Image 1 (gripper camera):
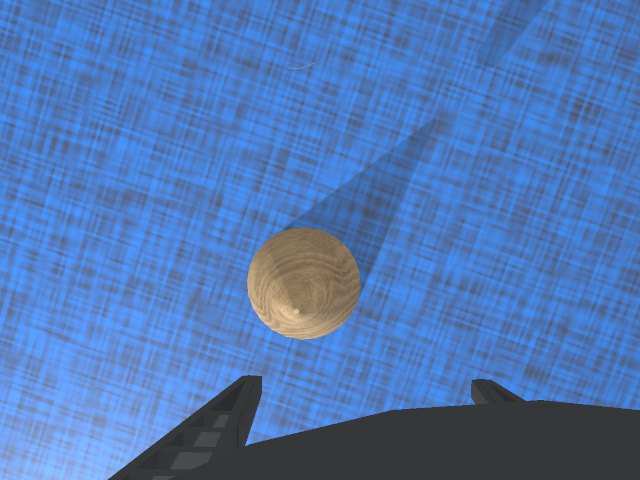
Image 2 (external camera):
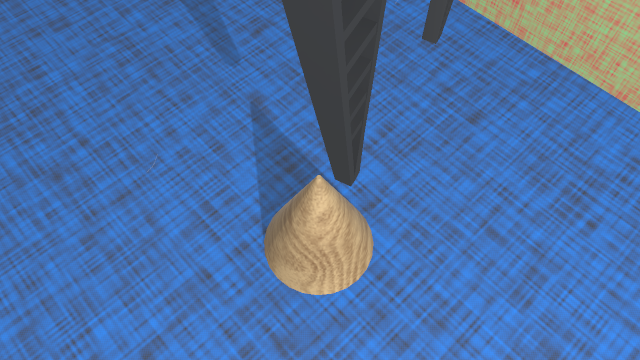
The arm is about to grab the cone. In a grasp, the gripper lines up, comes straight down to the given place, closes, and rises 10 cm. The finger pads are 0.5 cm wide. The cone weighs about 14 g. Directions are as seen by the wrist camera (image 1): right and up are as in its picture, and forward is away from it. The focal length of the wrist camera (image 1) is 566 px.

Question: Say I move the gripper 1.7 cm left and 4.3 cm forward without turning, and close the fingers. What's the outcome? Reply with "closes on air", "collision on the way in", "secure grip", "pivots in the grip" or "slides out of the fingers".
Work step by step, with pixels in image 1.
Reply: Open fingertips: (224, 351) and (383, 354)
Their height above the table: 2.9 cm
Way in: clear.
Between the pads: nothing. They close 0.7 cm to the side of it.
Answer: closes on air

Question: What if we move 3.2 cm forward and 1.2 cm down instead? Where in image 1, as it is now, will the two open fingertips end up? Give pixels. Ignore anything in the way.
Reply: (273, 398) and (442, 401)

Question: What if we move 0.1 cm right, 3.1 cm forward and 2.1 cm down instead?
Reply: (277, 427) and (447, 431)
